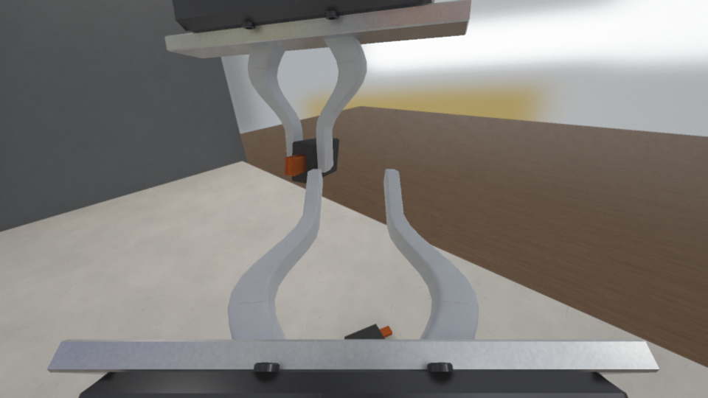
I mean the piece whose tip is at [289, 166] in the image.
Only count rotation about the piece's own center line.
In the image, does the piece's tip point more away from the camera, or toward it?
Toward
